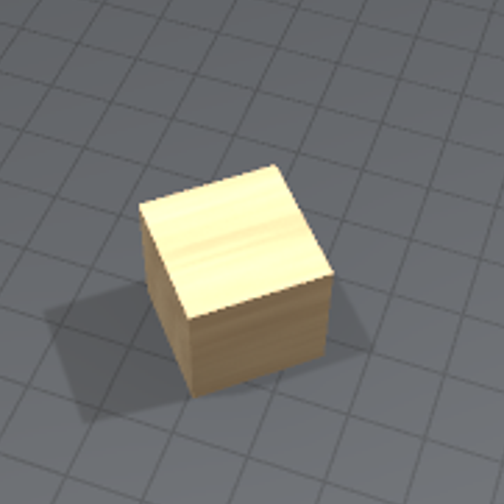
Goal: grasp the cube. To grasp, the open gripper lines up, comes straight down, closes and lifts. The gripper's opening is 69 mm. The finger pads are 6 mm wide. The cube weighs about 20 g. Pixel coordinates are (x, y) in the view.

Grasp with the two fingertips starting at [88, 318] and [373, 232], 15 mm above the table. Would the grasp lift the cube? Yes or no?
Yes
